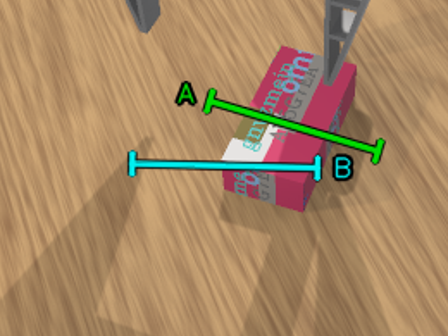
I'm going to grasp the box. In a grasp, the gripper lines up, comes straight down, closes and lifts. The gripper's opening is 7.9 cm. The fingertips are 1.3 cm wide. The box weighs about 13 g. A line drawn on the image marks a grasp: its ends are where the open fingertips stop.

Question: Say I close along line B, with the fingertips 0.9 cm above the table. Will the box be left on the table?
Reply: Yes.
